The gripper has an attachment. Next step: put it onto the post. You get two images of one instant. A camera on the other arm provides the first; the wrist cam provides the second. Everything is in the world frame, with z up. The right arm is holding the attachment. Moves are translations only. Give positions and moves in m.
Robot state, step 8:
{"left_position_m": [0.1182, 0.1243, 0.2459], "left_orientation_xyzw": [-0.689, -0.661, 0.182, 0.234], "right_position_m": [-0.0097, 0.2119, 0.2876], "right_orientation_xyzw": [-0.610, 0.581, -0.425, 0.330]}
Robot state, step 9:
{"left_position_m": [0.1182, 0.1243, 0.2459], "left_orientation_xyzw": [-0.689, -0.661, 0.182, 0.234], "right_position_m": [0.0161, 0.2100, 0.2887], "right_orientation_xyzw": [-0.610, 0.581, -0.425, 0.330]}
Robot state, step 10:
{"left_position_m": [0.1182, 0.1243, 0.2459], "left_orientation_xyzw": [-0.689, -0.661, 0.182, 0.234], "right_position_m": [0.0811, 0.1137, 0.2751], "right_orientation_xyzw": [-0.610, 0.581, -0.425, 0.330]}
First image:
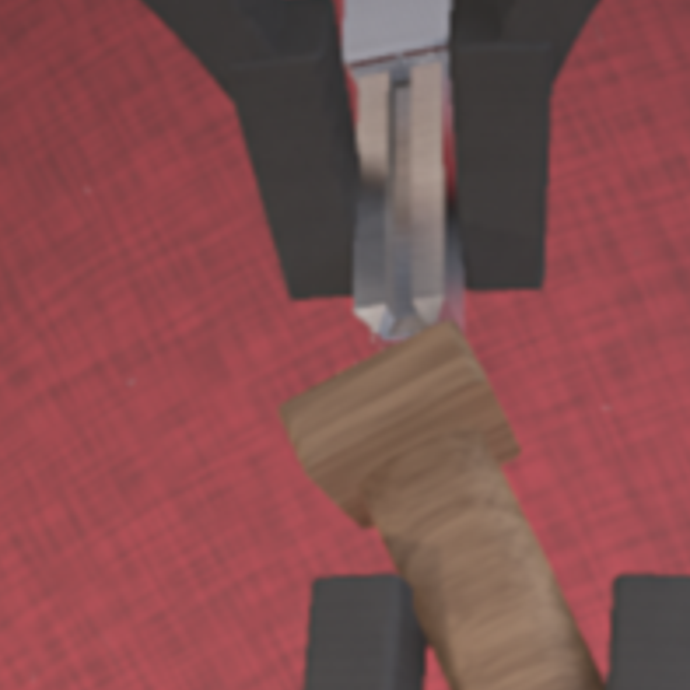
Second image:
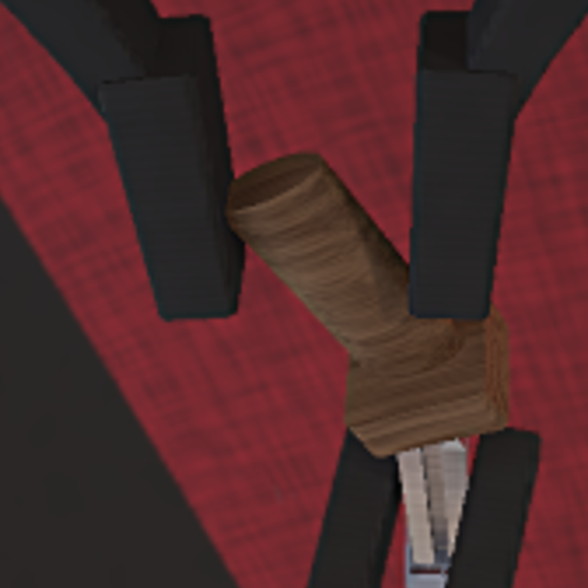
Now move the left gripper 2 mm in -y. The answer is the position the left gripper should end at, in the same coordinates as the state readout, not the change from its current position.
[0.1182, 0.1223, 0.2459]
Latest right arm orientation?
[-0.610, 0.581, -0.425, 0.330]
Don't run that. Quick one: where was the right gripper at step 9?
[0.0161, 0.2100, 0.2887]
